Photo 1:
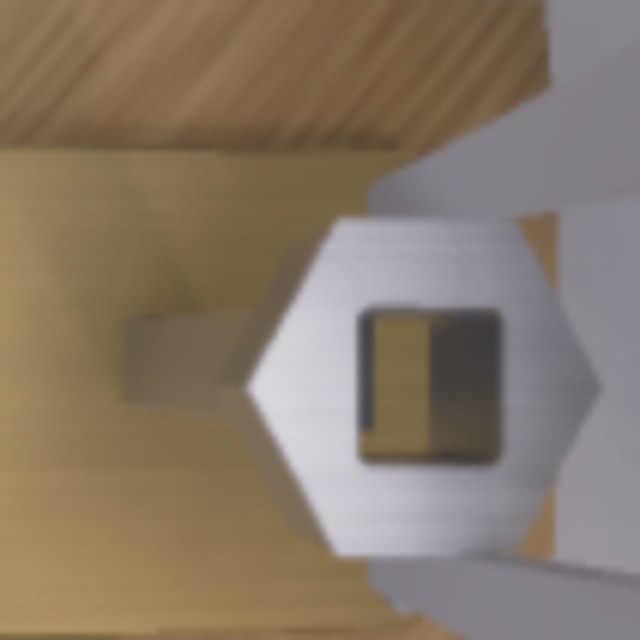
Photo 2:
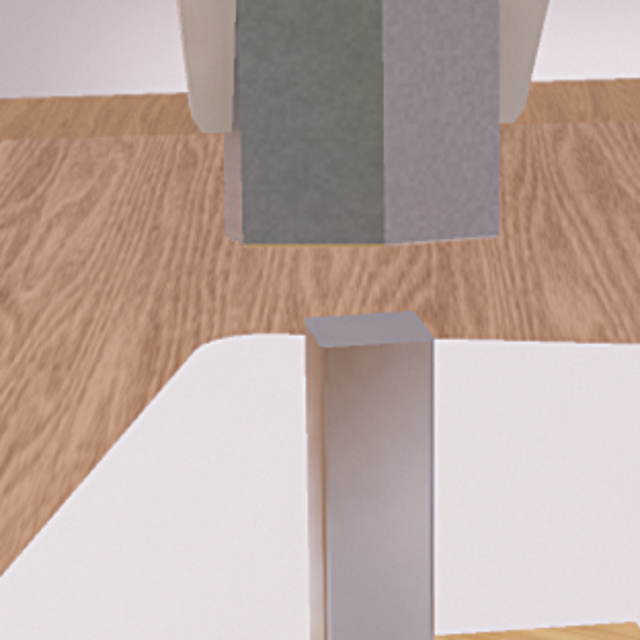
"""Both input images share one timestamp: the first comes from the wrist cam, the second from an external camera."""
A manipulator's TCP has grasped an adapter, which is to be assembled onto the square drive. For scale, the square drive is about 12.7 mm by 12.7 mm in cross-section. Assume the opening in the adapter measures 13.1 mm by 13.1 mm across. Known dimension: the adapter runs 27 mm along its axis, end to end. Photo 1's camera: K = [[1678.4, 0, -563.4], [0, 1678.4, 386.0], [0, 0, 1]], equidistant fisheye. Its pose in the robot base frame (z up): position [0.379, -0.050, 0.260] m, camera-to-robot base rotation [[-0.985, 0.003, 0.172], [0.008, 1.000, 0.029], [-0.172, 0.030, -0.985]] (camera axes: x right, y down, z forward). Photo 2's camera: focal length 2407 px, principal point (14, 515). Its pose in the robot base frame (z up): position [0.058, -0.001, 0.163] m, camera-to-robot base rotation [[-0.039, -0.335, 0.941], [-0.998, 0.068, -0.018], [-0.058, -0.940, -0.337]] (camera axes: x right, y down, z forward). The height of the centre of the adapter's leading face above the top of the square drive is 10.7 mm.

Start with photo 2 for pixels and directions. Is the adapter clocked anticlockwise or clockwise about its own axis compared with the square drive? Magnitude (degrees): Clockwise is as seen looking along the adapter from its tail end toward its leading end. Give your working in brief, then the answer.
Across its leading end, its midline runs from (233, 243) to (482, 233)
Matched to the square drive, that would run from (233, 243) to (482, 233)
So it's rolled about 0°
Final answer: 0 deg
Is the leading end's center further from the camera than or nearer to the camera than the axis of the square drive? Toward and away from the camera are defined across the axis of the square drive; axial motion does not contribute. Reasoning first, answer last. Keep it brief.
Photo 2: leading end at (358, 238), square drive at (368, 328)
Photo 1: leading end at (367, 385), square drive at (320, 371)
Let g be the gap along the axis, d the offset away from photo 2's camera, and s the offset to the right in photo 2
s ≈ -1.0 mm
In photo 2 it looks 9.9 mm out along the axis: 0.96 g + 0.27 d = 9.9
In photo 1 it looks 4.9 mm out along the axis: 0.35 g - 0.93 d + 0.11 s = 4.9
Solving: g = 10.7 mm, d = -1.4 mm
Final answer: nearer
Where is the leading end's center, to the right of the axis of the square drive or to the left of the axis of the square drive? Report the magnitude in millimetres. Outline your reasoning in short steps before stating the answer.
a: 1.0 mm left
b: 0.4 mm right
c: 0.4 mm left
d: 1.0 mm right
Leading end at (358, 238), square drive at (368, 328)
Gap along the axis ≈ 10.7 mm
Pushed straight on, it lands at (359, 332)
Its miss has a component of 8.8 px to the left
Scale that way ≈ 9.08 px/mm
Offset = 8.8 / 9.08 = 1.0 mm
Final answer: a
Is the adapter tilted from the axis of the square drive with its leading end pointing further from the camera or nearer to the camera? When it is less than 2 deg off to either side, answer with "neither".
nearer
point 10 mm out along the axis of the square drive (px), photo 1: (354, 373)
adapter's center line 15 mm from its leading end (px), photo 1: (400, 386)
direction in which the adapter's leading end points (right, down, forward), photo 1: [0.34, 0.00, 0.94]
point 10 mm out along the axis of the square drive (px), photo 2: (367, 241)
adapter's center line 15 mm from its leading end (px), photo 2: (356, 100)
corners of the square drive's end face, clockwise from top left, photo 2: (302, 317), (413, 310), (436, 340), (320, 347)
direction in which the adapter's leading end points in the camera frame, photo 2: [0.04, 0.98, 0.17]
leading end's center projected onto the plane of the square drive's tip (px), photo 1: (330, 382)
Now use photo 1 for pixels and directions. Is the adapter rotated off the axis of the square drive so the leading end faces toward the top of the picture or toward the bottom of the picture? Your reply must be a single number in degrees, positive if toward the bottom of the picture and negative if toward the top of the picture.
1
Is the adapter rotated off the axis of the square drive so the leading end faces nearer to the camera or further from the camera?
further
